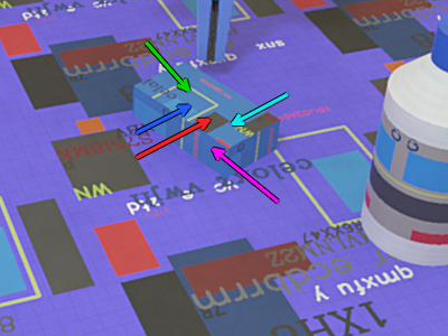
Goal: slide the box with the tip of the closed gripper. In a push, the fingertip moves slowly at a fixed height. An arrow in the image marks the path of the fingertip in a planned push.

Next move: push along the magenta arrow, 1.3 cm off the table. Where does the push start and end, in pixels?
From (276, 200) to (213, 149)

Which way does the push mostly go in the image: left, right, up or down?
left

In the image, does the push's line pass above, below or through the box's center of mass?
Below it

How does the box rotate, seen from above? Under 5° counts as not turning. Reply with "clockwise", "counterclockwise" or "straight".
clockwise
